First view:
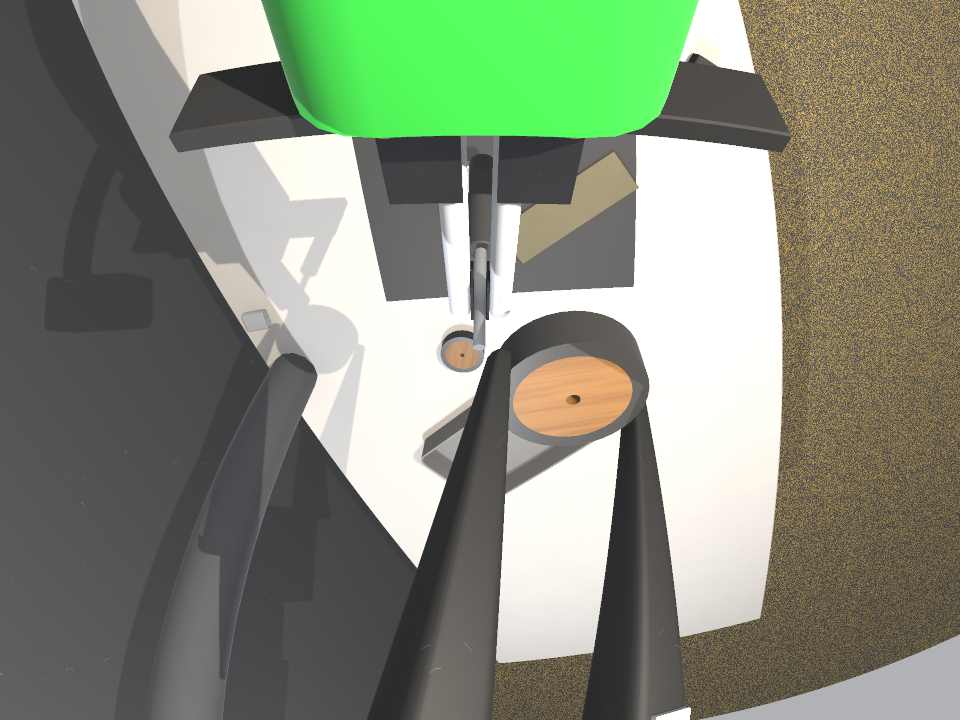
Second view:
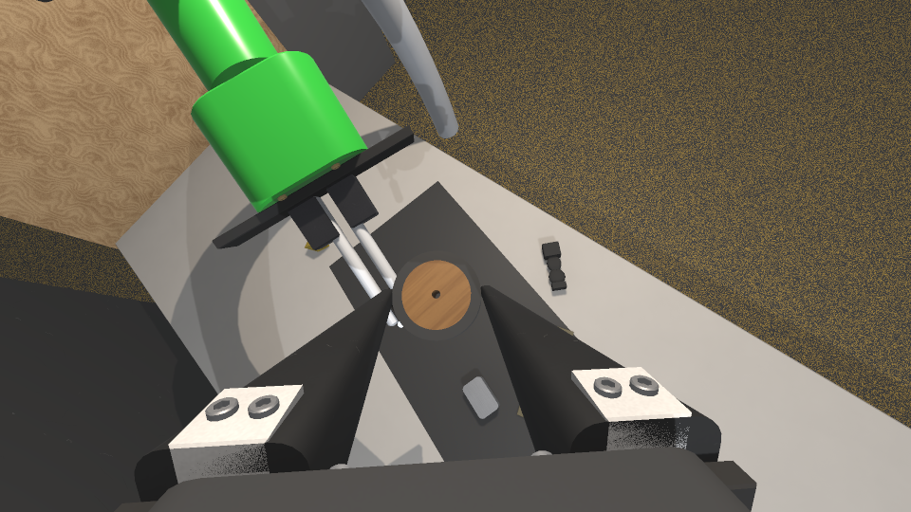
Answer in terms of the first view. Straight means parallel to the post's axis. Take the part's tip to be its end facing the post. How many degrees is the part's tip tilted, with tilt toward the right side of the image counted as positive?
-3°
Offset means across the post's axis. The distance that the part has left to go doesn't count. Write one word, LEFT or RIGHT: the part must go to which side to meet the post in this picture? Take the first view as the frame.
LEFT
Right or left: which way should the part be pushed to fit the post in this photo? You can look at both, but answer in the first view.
It should be pushed to the left.
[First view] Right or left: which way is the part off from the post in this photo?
It's off to the right.
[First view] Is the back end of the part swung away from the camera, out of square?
No
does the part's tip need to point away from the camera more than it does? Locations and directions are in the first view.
no
